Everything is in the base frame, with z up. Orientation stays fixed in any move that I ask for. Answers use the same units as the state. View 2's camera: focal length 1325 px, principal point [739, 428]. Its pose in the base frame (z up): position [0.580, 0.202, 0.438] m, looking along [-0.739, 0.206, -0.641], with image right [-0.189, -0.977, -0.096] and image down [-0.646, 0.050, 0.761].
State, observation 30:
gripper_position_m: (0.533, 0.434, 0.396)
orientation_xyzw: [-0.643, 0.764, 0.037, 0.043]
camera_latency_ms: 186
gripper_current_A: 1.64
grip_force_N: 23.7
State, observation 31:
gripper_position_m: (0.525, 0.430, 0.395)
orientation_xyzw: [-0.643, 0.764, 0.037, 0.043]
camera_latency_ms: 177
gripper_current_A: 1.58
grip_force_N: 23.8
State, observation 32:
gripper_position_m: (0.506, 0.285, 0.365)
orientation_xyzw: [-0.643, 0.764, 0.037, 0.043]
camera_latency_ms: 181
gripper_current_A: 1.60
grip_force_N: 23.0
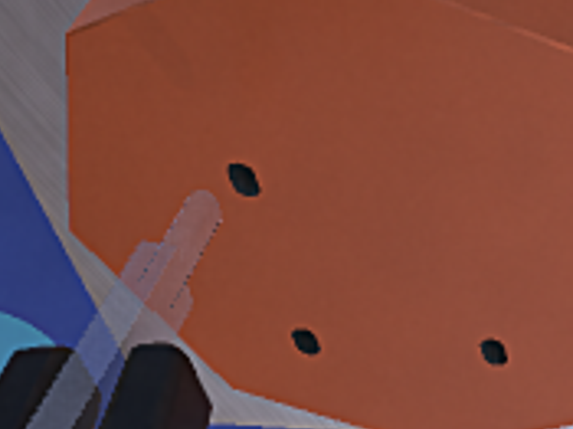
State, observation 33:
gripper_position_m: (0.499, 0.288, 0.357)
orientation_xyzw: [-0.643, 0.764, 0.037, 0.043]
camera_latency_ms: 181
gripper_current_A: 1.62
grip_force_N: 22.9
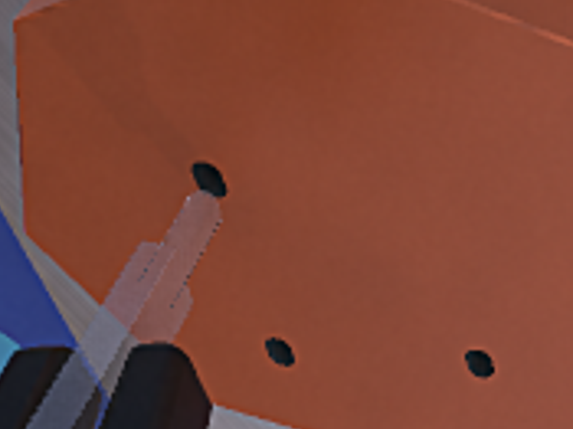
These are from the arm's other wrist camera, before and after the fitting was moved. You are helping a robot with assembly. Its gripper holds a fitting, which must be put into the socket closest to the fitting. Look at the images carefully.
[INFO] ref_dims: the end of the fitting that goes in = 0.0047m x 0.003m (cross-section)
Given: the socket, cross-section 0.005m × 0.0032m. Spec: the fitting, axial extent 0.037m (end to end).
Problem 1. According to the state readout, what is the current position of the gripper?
(0.499, 0.288, 0.357)
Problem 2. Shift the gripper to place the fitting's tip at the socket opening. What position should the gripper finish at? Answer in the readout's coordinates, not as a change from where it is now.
(0.501, 0.288, 0.355)
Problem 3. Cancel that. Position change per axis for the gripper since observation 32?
(-0.007, 0.003, -0.008)
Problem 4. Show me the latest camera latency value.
181 ms
